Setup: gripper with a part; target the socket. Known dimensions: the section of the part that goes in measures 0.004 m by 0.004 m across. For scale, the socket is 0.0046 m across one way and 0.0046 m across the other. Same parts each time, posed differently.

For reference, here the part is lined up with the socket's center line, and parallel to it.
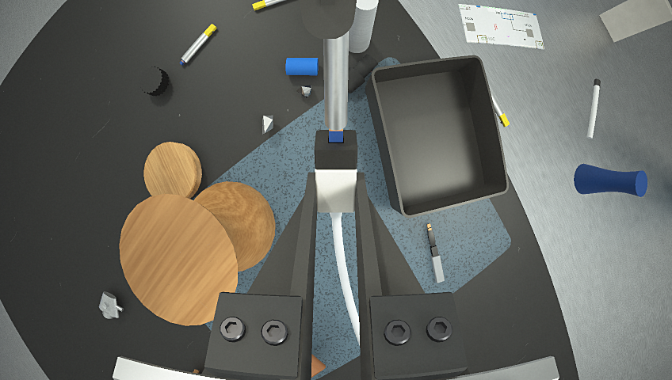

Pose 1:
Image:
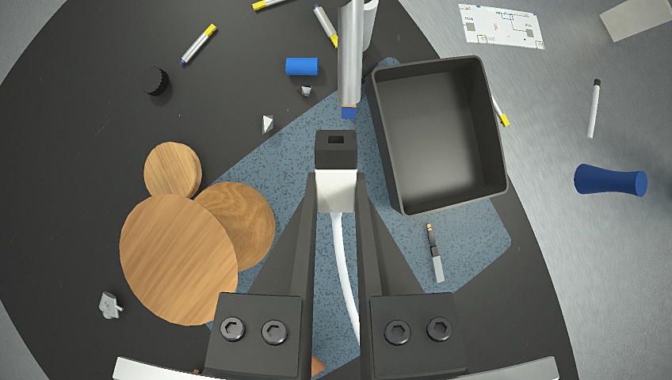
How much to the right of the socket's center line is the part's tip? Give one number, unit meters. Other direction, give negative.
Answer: +0.0035
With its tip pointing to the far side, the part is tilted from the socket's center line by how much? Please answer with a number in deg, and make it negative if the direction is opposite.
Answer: 0
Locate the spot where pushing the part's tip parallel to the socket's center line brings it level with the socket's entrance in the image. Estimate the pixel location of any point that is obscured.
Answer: (348, 138)

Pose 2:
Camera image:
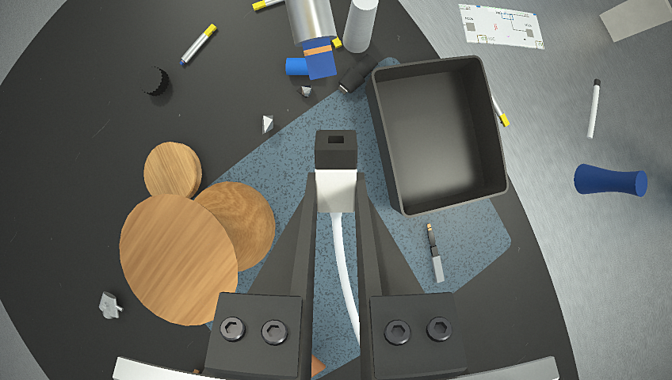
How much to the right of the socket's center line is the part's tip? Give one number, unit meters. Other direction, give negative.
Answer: -0.0023
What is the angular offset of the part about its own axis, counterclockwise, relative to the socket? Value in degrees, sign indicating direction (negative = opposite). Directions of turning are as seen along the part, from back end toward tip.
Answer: +2
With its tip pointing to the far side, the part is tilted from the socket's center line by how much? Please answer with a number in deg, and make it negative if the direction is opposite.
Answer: -16
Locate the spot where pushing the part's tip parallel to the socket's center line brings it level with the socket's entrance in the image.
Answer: (327, 221)

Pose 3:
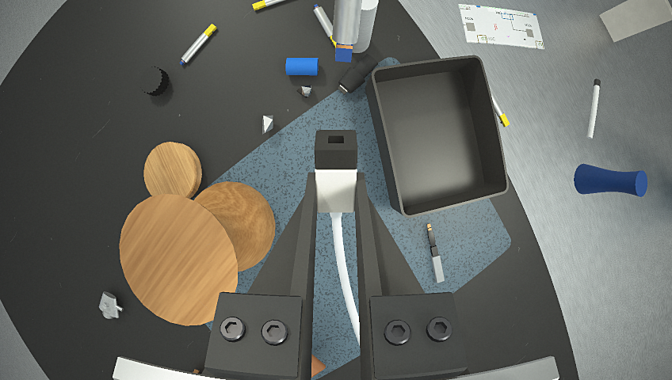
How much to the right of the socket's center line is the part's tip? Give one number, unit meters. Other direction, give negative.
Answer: +0.0018
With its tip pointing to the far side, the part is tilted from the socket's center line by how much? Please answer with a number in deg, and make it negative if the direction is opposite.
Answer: +4
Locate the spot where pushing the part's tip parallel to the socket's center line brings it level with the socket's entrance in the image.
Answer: (342, 140)

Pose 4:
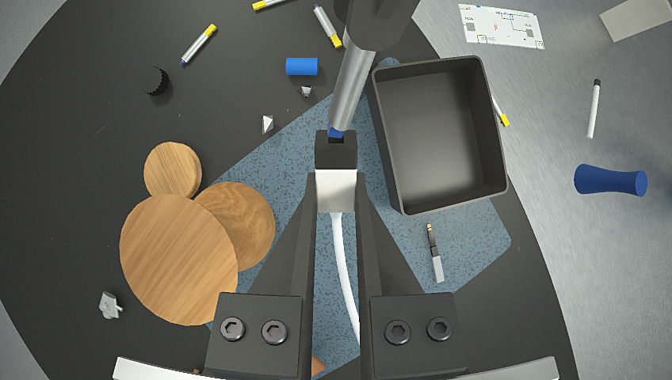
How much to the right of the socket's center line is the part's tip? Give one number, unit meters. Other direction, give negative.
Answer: -0.0006
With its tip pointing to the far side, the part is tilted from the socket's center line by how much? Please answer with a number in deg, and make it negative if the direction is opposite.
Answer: +13
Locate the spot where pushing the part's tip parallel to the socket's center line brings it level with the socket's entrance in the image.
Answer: (334, 141)

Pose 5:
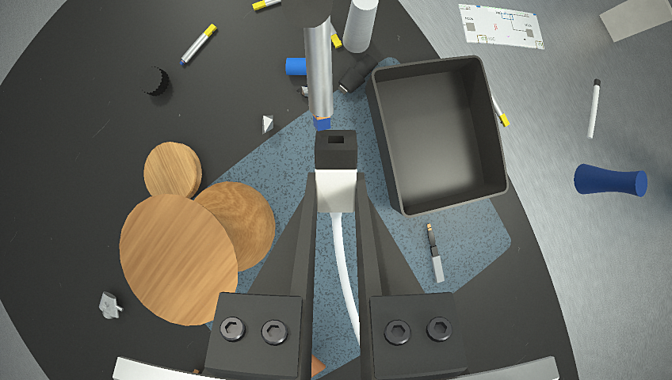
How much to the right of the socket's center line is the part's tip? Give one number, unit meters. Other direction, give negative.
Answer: -0.0041
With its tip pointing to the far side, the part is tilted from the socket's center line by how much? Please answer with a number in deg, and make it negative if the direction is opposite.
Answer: 0
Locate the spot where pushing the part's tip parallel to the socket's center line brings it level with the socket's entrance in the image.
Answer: (322, 134)

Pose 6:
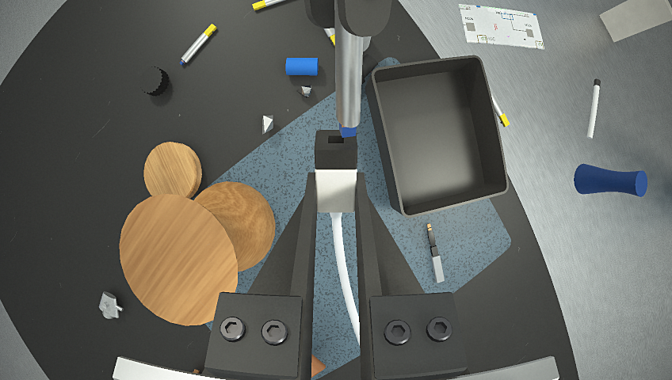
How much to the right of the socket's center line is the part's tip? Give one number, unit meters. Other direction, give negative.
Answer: +0.0033
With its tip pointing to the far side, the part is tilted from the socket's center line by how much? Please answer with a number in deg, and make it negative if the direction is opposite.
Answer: +8
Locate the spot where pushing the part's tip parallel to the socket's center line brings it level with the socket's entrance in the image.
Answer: (347, 139)

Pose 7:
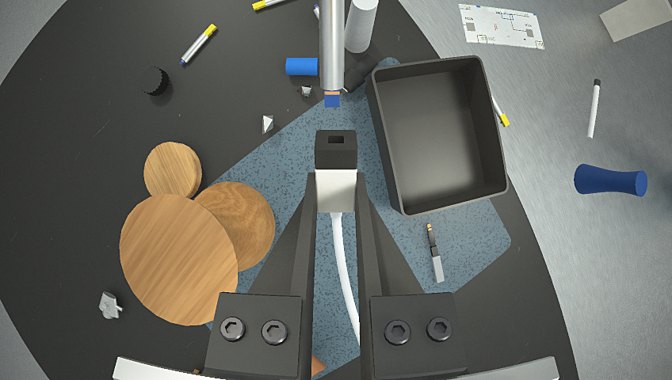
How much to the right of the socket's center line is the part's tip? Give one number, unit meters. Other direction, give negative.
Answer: -0.0010
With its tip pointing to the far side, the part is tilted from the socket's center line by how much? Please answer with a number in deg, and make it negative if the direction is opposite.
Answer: -6
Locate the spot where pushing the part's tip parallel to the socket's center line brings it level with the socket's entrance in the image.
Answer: (332, 139)
